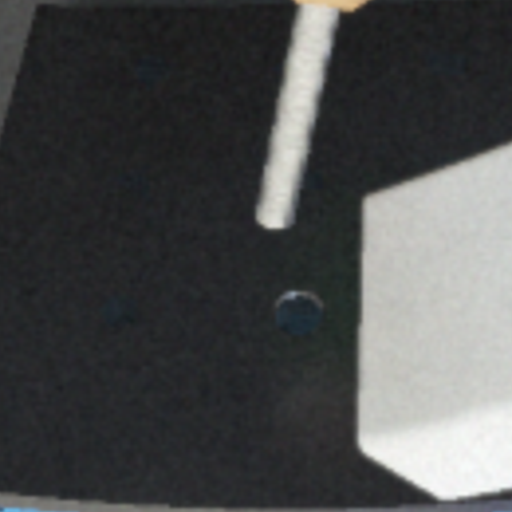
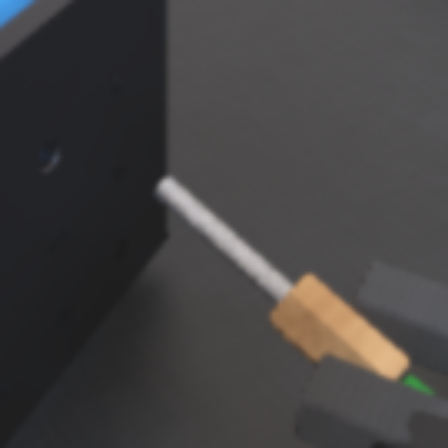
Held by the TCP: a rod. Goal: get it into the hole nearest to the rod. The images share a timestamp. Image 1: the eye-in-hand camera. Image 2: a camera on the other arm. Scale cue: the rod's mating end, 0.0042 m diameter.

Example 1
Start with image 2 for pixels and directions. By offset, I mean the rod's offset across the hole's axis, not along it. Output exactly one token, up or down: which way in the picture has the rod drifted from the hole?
up

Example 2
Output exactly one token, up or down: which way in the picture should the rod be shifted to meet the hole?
down

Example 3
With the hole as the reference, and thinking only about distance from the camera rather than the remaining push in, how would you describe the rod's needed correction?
Closer to the camera

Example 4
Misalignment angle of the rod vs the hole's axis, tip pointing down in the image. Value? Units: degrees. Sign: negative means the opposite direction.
-21.3

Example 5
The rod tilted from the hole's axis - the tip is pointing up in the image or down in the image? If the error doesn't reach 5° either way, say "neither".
Up
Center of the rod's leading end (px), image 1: [274, 217]
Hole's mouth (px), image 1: [298, 313]
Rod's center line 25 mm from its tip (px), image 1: [315, 20]
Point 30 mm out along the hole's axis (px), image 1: [288, 175]
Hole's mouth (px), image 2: [49, 154]
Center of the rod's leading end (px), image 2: [163, 186]
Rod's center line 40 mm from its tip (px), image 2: [341, 345]
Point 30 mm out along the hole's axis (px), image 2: [197, 207]
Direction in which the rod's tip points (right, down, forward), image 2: [-0.72, -0.62, 0.32]
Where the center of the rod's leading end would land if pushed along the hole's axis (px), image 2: [55, 148]
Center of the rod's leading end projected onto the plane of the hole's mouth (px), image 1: [283, 313]

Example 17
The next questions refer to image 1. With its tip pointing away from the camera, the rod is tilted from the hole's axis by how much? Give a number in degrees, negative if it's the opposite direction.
-17.3

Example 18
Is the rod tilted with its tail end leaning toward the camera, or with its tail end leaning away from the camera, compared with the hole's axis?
Away

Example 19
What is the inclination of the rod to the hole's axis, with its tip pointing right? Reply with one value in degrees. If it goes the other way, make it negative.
-13.3

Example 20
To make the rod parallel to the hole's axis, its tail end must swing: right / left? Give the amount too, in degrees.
Left, 13.3°
